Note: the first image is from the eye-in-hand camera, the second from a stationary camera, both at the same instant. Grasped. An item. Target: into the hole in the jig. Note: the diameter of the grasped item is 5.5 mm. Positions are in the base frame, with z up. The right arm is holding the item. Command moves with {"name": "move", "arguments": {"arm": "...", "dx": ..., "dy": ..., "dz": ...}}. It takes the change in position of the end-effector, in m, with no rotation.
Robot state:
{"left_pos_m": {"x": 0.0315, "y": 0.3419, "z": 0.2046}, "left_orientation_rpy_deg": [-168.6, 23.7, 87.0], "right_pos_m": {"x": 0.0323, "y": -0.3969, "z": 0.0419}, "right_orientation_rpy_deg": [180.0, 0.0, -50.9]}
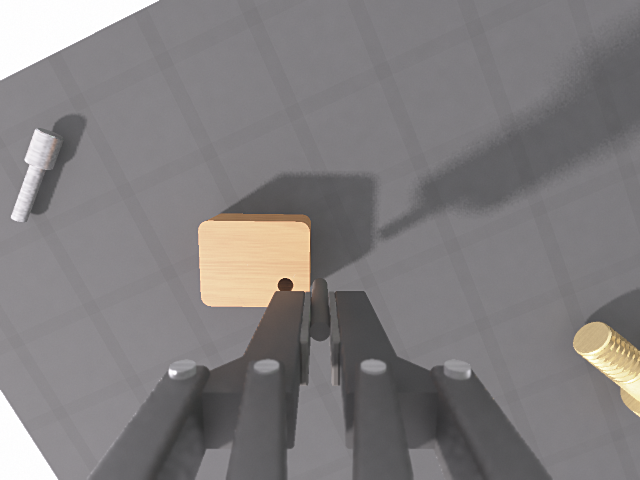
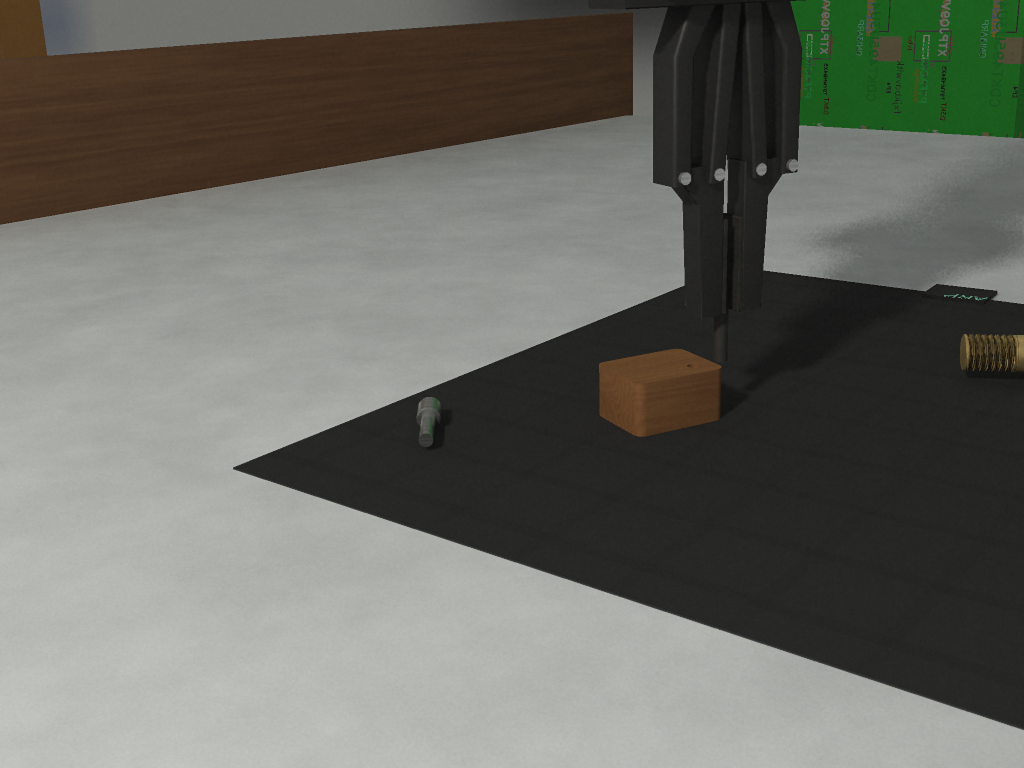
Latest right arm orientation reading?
[180.0, 0.0, -50.9]
